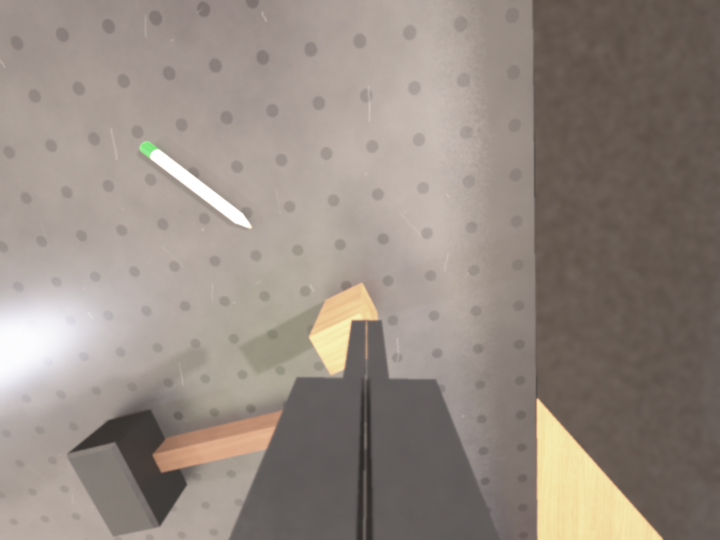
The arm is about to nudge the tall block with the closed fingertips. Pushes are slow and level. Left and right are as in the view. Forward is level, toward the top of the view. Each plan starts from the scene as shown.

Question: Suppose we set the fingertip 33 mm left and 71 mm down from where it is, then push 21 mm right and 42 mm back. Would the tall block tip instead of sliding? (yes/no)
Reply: yes

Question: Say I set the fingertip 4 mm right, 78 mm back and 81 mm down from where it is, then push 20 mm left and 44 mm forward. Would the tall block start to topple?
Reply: Yes

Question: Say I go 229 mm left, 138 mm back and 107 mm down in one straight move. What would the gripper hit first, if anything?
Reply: Nothing
